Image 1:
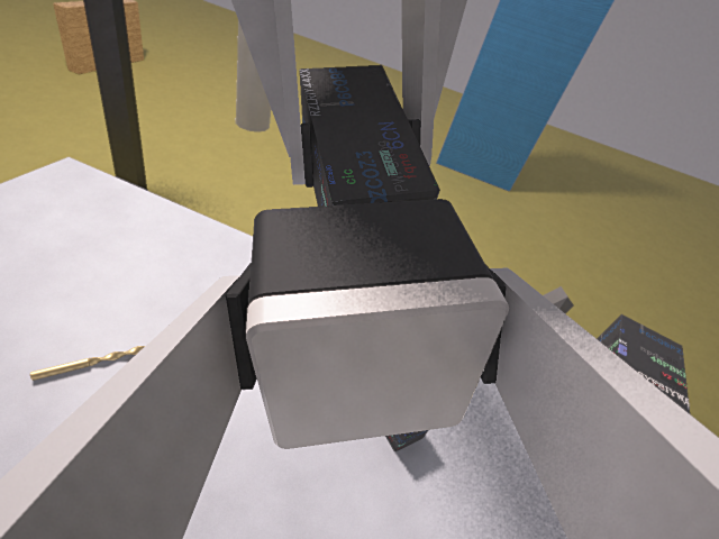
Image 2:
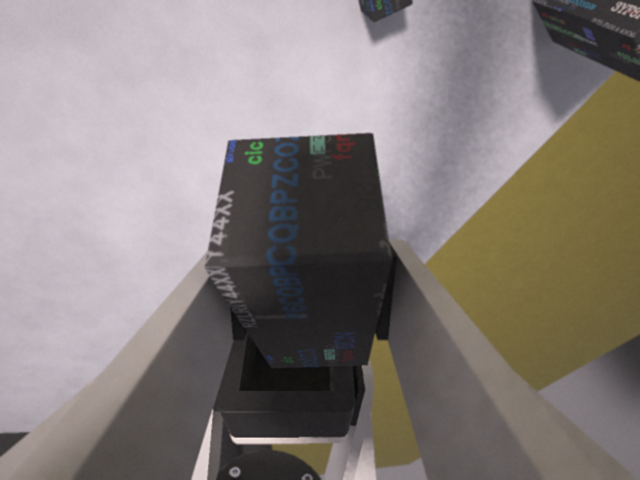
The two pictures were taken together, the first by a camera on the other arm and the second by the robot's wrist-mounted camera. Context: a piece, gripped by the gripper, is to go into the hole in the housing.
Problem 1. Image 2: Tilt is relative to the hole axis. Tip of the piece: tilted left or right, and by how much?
Right by 5°
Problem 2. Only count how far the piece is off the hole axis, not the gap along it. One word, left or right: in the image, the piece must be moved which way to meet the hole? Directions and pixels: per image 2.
left
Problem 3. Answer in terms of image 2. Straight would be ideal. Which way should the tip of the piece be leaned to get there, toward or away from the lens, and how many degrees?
Toward the lens, 12°
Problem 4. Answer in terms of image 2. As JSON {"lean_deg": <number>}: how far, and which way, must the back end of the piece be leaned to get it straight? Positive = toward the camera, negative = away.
{"lean_deg": -12}
